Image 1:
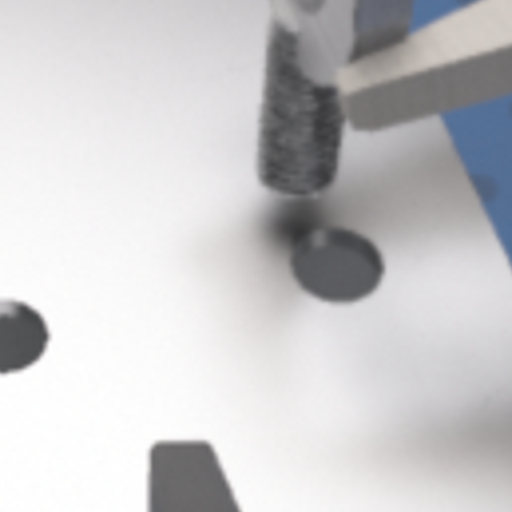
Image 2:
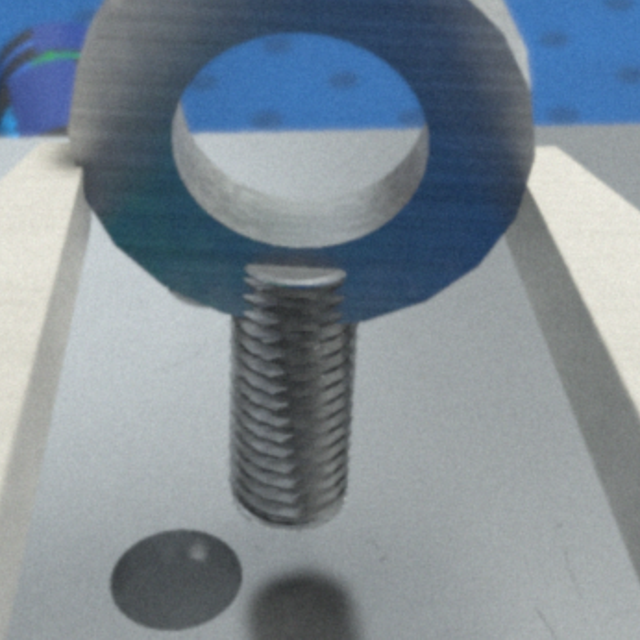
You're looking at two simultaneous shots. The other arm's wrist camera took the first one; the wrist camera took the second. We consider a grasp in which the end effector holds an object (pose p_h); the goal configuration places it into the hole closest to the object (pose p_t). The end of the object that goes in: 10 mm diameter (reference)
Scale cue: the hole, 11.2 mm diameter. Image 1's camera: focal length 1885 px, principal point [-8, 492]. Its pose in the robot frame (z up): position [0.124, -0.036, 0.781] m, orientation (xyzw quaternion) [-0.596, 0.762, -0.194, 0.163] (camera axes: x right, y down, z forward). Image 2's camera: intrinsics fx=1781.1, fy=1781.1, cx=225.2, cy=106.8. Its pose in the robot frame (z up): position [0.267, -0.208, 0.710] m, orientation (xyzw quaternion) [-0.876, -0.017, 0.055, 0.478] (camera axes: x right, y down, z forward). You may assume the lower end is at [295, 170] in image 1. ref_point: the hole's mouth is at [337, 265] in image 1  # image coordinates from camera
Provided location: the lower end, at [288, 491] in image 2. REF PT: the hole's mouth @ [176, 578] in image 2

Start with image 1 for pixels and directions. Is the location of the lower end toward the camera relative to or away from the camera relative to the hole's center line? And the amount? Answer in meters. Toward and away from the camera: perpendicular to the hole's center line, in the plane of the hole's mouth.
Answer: 0.0071 m away
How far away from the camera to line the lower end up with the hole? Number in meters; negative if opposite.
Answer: -0.0071
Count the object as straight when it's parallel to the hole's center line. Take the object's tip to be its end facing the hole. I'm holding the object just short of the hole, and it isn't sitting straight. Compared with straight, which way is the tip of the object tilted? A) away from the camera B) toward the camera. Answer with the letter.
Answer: B
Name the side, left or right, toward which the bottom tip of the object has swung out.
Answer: right
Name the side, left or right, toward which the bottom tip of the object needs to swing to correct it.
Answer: left
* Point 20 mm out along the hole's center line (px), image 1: [363, 157]
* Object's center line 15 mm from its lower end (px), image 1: [307, 76]
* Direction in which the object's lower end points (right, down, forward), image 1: [0.04, 0.56, 0.83]
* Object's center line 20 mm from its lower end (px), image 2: [294, 301]
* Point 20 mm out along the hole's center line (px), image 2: [151, 399]
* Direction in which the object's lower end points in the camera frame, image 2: [-0.01, 0.84, 0.54]
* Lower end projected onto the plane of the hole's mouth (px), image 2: [293, 552]
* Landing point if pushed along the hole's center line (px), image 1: [288, 207]
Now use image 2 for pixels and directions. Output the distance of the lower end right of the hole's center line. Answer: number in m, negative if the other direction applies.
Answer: 0.0100
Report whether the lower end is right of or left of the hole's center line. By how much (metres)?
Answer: 0.0100 m right
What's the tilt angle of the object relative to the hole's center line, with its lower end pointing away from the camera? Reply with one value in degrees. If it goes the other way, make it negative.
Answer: 0.5
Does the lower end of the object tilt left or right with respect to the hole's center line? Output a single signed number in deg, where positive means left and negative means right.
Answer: 5.1
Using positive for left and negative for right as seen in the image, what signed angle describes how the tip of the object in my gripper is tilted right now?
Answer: 5.1°
